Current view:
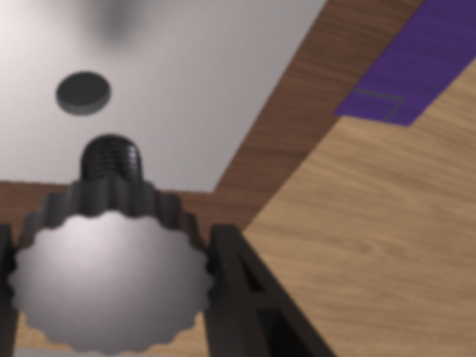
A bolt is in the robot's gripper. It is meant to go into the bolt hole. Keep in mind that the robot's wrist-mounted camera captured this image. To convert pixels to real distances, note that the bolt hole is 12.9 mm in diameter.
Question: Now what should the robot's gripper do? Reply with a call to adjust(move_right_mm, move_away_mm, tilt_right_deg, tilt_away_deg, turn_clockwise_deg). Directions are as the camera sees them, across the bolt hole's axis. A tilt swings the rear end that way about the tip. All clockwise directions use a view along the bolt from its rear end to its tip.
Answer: adjust(-3.2, 4.7, 6, 15, 0)

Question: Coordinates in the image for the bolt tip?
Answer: (111, 159)

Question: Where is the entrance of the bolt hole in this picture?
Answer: (83, 94)

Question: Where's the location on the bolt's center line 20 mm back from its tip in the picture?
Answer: (111, 225)

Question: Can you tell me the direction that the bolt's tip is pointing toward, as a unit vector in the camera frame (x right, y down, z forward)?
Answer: [0.00, -0.63, 0.77]

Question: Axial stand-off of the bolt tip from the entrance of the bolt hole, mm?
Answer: 25.3 mm

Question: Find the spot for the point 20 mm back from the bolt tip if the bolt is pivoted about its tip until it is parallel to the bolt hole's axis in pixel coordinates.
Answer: (127, 244)

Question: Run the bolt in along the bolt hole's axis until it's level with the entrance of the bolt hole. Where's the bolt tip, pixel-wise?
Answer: (94, 75)

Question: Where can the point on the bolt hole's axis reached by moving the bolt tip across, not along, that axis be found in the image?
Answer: (97, 178)

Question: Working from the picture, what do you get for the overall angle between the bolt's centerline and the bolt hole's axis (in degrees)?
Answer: 17
